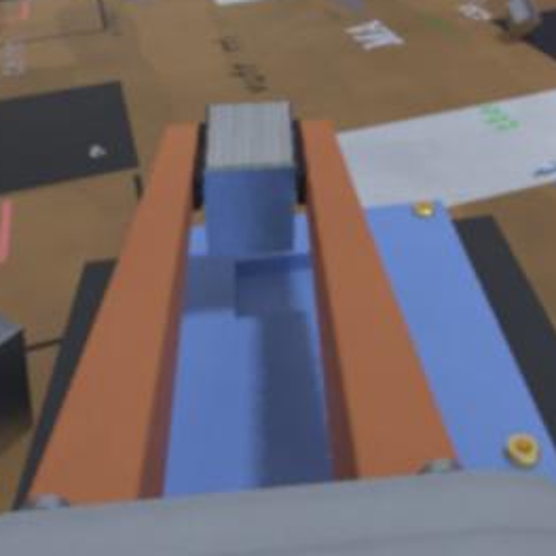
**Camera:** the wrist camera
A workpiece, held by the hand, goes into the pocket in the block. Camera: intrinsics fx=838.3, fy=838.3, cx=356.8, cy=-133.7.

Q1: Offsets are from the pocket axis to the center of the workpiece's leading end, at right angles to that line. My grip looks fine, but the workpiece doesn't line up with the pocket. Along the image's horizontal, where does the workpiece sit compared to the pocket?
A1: To the left of it.
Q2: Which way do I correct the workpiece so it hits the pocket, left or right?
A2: right
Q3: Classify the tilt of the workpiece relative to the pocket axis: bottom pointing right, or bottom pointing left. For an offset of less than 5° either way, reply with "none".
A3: none
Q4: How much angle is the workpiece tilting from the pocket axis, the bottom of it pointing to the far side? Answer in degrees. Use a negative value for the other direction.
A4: 19.8
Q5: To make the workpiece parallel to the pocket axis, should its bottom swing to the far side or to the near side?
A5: near side
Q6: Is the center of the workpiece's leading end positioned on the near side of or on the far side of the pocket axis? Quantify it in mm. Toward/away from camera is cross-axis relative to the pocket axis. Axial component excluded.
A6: 1.0 mm to the far side
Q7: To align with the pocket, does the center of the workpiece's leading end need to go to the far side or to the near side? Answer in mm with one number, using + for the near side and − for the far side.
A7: 1.0
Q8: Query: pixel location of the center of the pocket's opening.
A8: (280, 283)
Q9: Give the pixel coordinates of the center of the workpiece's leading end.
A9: (250, 220)
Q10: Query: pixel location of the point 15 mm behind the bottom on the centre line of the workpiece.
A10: (249, 167)
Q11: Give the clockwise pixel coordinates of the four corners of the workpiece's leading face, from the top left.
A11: (213, 191), (286, 187), (290, 250), (211, 255)
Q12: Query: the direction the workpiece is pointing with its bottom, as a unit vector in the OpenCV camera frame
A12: [-0.05, 0.89, 0.46]
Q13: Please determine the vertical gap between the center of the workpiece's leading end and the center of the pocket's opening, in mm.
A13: 14.2
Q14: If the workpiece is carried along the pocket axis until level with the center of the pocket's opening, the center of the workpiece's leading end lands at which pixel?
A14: (254, 283)
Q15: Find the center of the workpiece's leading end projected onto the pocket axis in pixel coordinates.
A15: (276, 219)
